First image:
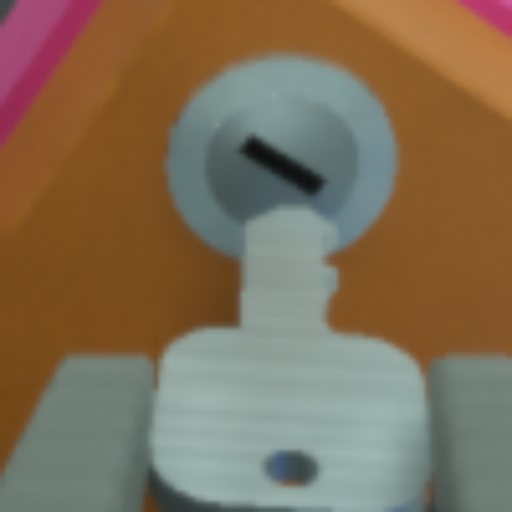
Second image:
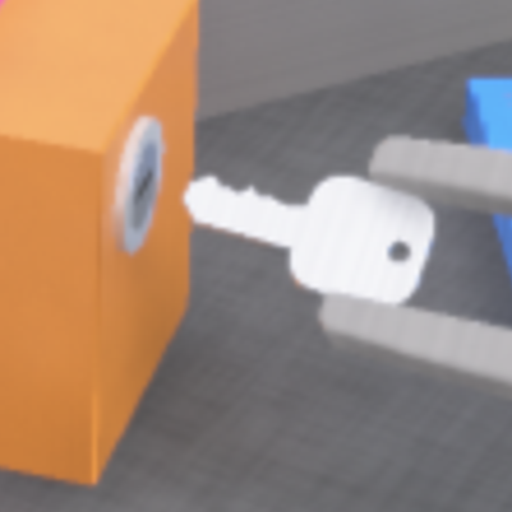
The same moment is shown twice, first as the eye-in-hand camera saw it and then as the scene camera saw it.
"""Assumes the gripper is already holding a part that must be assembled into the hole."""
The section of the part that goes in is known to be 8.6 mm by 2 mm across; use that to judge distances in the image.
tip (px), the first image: (294, 217)
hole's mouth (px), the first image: (282, 165)
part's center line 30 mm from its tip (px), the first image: (290, 432)
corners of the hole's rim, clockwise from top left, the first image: (251, 133), (327, 180), (313, 197), (237, 151)
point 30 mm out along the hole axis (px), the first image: (307, 335)
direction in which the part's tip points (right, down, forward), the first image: [0.00, -0.52, 0.85]
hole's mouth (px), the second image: (143, 186)
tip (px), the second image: (187, 194)
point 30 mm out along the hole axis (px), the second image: (323, 218)
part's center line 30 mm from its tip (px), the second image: (365, 246)
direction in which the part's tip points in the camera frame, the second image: [-0.94, -0.28, 0.21]
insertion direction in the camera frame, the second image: [-0.95, -0.18, 0.26]
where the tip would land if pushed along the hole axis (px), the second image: (146, 187)
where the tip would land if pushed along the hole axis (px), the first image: (289, 182)

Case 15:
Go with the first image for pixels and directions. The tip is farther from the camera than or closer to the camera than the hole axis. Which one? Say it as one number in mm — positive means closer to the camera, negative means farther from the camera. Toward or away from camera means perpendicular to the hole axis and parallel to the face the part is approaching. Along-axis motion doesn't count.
-1.9

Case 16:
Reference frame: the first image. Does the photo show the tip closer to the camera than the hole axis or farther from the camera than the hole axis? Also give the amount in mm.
farther, 1.9 mm

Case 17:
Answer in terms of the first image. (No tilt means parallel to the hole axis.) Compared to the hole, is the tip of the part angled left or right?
Right.

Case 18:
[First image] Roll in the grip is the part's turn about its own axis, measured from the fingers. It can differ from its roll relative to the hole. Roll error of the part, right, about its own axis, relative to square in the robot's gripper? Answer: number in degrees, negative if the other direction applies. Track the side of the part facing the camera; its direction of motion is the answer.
4.6

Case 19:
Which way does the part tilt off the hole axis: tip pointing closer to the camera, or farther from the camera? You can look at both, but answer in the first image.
closer

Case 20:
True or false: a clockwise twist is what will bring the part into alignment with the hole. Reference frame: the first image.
True

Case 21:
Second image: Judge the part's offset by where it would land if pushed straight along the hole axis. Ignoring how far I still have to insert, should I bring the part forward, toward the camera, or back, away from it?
I should bring it forward.

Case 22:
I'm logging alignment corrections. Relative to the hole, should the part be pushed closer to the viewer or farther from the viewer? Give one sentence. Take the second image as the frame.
It should be pushed closer to the viewer.
